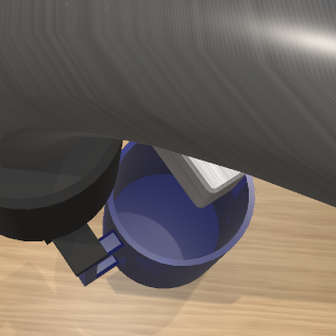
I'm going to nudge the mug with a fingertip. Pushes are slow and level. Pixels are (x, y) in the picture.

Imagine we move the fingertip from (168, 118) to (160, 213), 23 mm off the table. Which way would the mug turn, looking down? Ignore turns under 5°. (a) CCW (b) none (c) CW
b
